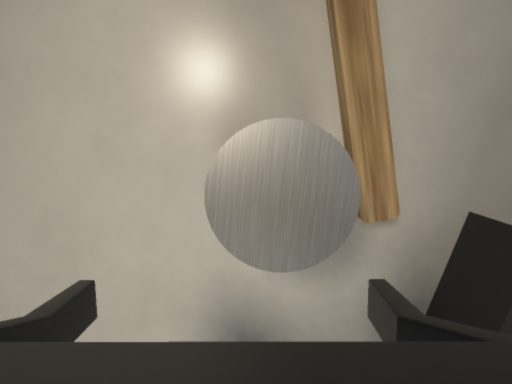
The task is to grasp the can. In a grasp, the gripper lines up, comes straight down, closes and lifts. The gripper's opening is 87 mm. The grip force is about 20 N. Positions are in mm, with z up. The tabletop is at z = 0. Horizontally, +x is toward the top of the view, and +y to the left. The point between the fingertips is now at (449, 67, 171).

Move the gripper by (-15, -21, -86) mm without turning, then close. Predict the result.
It slips out as the fingers close.

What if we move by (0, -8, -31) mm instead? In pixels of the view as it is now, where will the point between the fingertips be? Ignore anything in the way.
(256, 267)

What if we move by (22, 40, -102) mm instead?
(177, 190)
